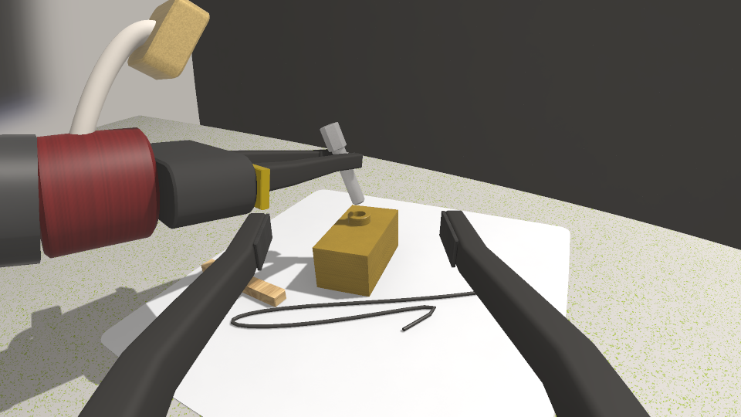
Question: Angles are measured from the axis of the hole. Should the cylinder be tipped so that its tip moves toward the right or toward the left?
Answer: Its tip should move toward the left.
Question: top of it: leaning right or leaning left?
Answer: left
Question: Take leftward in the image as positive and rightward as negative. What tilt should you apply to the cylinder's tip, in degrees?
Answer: 18°
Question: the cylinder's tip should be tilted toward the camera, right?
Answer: no
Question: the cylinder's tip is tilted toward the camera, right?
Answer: yes
